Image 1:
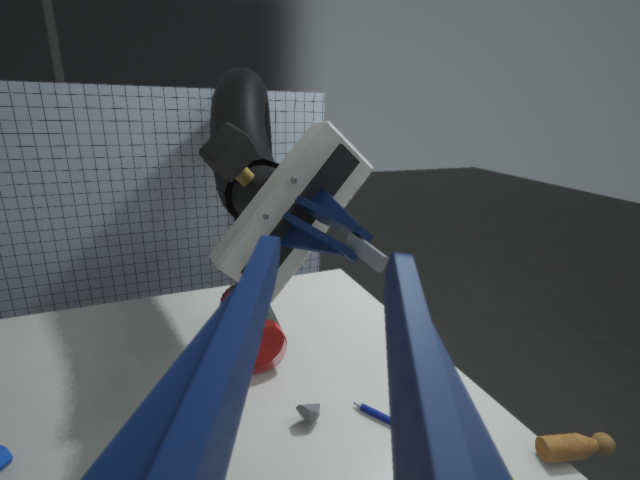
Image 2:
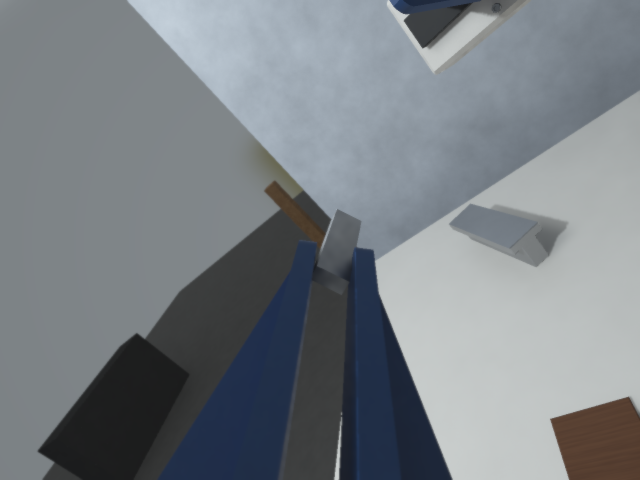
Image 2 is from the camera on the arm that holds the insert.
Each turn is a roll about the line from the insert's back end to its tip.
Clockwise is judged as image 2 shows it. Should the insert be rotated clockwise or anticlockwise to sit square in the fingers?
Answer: Anticlockwise
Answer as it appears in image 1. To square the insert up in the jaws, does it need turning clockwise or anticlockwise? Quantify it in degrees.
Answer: 19° clockwise
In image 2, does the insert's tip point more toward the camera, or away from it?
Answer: Away
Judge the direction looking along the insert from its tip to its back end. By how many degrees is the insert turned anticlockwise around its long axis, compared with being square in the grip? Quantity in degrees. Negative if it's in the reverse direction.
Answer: 19
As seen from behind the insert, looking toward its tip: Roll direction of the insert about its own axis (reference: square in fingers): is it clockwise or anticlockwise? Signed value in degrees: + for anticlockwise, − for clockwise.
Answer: -19
